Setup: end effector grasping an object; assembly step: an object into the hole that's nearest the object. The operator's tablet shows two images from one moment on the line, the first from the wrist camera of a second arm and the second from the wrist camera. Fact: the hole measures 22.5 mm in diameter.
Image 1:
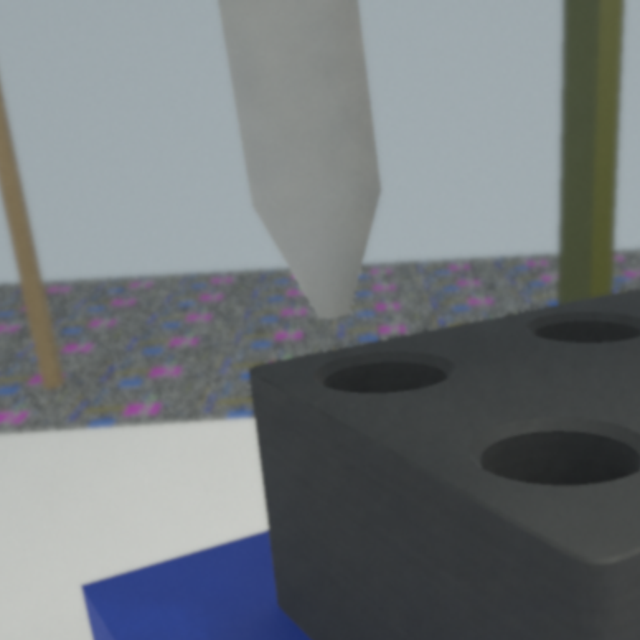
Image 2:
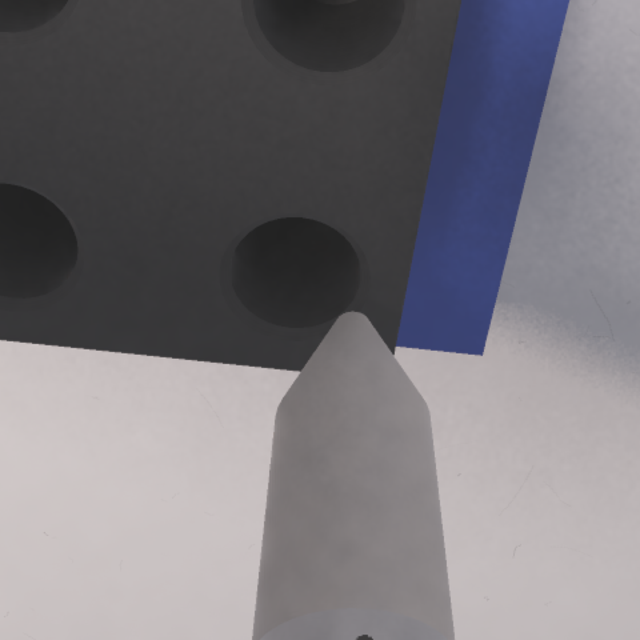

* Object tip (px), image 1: (334,315)
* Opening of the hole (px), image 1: (384,371)
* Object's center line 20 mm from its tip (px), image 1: (316,190)
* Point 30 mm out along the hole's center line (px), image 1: (374,196)
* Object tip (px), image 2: (352,324)
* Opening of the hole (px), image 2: (294,279)
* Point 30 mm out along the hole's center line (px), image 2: (280,407)
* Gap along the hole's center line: 11.9 mm
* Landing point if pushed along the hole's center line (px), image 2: (352,280)
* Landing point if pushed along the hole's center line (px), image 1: (339,382)

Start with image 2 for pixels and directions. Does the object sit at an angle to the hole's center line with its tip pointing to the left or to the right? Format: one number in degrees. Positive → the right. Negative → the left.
0

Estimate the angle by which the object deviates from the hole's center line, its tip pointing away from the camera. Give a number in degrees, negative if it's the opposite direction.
-6

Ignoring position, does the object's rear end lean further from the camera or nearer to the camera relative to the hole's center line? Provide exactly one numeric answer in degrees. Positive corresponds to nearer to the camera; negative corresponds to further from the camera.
-6

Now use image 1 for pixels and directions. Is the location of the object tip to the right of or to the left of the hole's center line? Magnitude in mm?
8.1 mm left

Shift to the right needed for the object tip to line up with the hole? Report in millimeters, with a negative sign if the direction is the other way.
8.1
